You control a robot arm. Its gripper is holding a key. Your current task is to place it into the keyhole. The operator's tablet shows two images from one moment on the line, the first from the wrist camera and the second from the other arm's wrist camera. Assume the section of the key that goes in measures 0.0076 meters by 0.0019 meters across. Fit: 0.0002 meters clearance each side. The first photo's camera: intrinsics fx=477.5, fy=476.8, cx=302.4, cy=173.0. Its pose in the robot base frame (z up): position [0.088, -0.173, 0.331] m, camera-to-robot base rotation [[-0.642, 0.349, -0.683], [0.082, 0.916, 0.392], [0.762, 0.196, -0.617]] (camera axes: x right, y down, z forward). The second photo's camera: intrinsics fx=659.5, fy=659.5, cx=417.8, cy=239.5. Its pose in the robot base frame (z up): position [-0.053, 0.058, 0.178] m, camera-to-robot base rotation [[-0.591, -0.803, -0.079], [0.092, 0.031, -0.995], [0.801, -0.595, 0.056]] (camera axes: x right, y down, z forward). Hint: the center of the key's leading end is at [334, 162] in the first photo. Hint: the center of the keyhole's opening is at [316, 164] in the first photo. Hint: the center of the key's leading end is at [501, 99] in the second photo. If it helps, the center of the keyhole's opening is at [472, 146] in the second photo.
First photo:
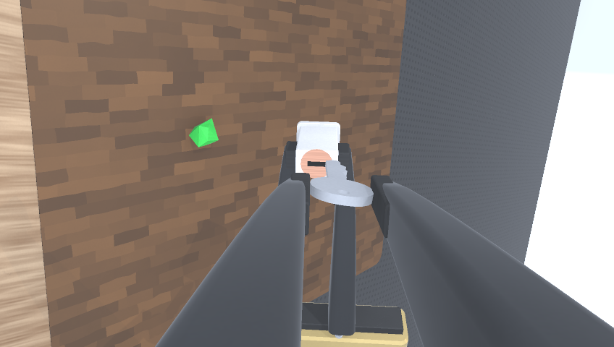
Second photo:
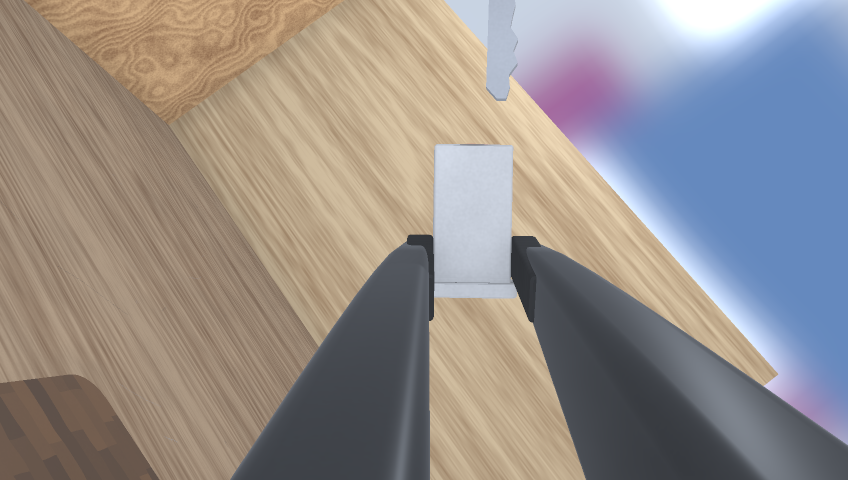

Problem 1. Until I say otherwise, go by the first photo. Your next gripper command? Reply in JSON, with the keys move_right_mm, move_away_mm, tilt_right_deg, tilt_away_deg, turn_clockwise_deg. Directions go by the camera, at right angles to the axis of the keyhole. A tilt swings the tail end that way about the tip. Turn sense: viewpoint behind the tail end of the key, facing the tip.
{"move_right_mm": -7.4, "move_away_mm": 5.8, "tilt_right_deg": -2, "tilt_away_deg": 10, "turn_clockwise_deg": -7}

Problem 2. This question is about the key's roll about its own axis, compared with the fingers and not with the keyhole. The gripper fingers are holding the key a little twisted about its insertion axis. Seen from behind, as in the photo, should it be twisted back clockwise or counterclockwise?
Counterclockwise

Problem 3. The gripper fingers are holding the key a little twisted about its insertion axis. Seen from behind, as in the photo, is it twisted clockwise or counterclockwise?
Clockwise

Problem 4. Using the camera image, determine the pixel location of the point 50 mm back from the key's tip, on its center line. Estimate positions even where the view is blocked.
[343, 200]

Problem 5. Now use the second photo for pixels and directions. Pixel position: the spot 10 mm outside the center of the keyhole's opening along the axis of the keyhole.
[473, 104]

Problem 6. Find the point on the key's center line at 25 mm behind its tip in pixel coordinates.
[504, 3]

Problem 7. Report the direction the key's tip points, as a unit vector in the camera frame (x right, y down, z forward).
[-0.04, 0.99, -0.14]

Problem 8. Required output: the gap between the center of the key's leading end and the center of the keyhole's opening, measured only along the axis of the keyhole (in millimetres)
12.2 mm

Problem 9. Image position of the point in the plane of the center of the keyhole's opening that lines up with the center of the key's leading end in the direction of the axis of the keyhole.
[500, 149]

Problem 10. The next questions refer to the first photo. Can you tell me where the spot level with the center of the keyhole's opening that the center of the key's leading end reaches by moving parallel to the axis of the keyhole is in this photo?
[334, 151]

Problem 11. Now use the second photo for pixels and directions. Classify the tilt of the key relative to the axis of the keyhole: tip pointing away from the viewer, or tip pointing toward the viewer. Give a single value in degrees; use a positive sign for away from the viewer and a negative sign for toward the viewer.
-10.3

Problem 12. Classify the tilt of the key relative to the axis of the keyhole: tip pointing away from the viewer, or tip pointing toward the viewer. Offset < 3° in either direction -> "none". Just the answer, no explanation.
Toward
